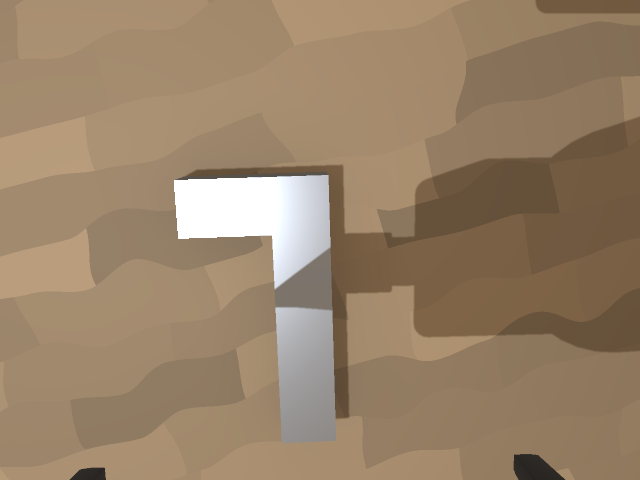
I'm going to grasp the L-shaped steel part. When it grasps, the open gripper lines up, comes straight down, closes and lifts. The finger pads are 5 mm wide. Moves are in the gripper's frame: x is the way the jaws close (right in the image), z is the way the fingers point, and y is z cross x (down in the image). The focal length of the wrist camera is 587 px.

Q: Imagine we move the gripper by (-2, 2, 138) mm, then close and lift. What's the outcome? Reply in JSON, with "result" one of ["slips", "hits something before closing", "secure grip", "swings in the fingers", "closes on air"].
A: {"result": "secure grip"}

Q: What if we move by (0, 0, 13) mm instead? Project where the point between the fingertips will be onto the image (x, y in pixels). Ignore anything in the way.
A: (310, 442)

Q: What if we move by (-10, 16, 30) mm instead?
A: (279, 460)
